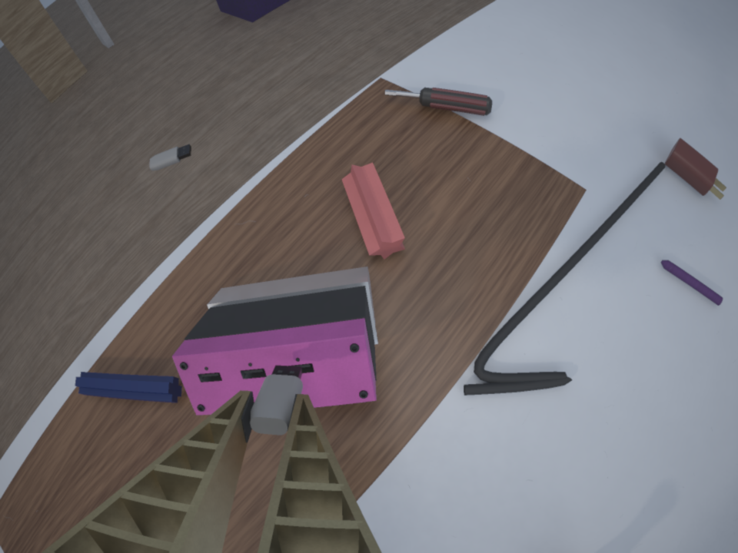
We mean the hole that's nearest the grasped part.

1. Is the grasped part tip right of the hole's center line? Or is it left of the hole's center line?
left

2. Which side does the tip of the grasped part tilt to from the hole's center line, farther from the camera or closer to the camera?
farther

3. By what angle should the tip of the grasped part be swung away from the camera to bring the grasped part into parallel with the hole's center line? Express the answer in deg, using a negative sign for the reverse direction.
-3.0

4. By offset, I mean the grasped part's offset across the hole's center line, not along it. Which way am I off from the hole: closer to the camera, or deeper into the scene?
Closer to the camera.

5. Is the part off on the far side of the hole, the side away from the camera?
No

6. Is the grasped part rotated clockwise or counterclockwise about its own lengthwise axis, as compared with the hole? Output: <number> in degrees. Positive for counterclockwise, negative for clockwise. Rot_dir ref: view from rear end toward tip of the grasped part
-10.5

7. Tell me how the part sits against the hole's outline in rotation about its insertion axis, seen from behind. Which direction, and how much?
Clockwise, 10.5 degrees

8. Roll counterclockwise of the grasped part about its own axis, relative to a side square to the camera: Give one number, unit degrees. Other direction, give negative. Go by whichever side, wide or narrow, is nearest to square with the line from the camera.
19.8

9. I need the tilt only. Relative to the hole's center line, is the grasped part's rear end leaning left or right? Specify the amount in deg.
1.5° left
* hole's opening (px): [300, 369]
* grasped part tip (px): [288, 369]
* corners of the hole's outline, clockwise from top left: [286, 365], [312, 363], [314, 372], [288, 374]
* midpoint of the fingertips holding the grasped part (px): [275, 404]
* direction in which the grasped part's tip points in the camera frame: [0.00, -0.28, 0.96]
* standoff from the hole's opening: 8.5 mm
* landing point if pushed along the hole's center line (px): [291, 360]
